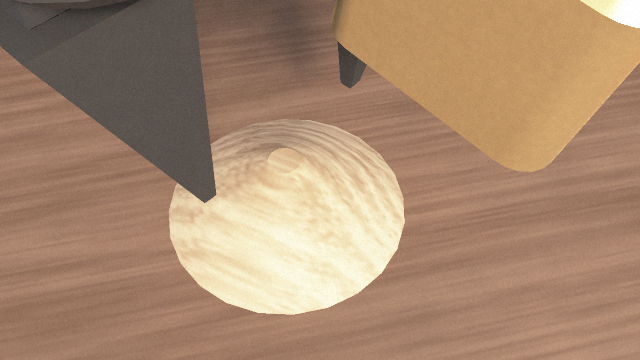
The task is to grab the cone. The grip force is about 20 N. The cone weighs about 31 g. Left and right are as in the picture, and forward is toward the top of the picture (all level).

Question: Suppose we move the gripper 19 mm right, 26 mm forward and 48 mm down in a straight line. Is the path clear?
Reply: No
